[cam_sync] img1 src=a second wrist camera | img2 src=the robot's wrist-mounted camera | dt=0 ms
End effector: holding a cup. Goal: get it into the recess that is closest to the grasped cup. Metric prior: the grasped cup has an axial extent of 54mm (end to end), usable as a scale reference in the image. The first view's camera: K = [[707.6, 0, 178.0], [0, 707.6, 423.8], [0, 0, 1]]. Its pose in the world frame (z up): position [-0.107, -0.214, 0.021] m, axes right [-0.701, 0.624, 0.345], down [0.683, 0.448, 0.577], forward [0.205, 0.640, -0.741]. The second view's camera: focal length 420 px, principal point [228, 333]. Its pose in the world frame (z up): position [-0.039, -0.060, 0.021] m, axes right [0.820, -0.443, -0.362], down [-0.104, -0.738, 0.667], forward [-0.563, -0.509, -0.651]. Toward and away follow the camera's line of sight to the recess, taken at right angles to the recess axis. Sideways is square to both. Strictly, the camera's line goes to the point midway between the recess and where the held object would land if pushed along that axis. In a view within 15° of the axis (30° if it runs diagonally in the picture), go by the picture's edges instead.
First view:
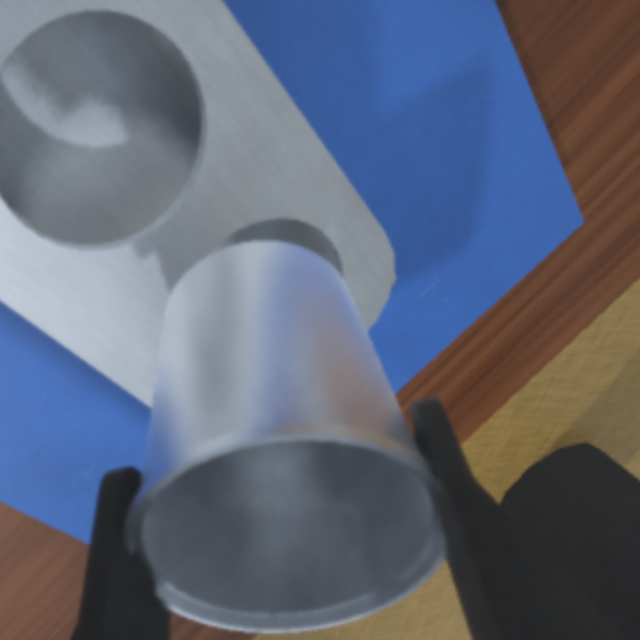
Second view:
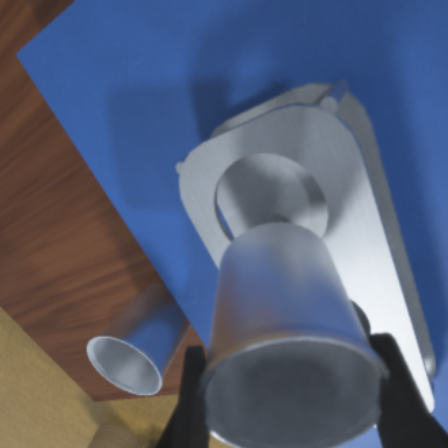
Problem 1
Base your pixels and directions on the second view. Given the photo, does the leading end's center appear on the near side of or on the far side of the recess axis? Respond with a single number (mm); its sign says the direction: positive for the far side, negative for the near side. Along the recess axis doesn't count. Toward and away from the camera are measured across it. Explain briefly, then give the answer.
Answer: The second view: leading end at [274, 272], recess at [268, 213]
The first view: leading end at [257, 324], recess at [263, 306]
Let g be the gap along the axis, d the offset away from the second view's camera, and s the offset to the right in the second view
s ≈ 11.8 mm
In the second view it looks 14.7 mm out along the axis: 0.54 g + 0.84 d - 0.06 s = 14.7
In the first view it looks 1.8 mm out along the axis: 0.63 g - 0.52 d - 0.58 s = 1.8
Solving: g = 18.9 mm, d = 6.2 mm
Answer: +6.2

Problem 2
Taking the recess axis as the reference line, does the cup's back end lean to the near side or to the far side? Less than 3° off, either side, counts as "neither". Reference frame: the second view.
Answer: near side

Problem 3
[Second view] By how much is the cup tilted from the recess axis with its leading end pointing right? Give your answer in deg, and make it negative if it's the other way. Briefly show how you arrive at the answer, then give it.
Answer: Leading end at [274, 272]
50 mm back along its center line: [290, 392]
If it were straight, that would be at [218, 384]
The difference has a component of 65.0 px right
At about 3.97 px/mm, that's 65.0 / 3.97 = 16.4 mm
Its back end leans asin(16.4 / 50) = 19° that way, so its leading end points left
Answer: -19
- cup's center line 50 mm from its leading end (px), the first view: [284, 526]
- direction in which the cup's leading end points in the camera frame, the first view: [0.00, -0.70, 0.72]
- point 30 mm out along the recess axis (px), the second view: [238, 260]
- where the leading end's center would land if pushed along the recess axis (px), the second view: [290, 242]
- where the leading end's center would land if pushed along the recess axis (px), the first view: [220, 283]
